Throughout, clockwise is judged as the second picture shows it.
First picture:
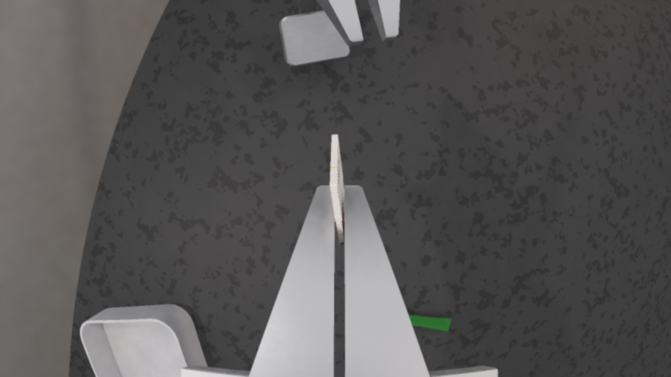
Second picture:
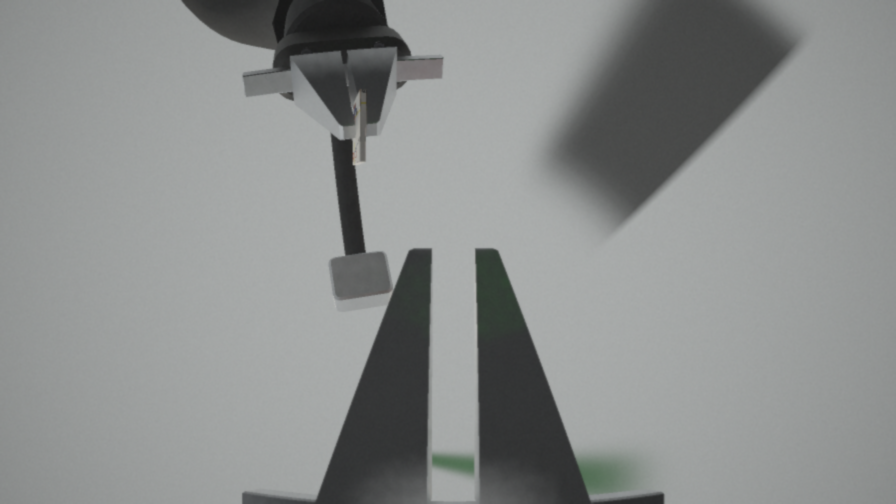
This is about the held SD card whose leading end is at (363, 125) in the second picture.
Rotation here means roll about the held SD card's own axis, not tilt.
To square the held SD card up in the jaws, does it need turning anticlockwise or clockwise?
anticlockwise
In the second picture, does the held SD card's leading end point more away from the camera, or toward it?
toward
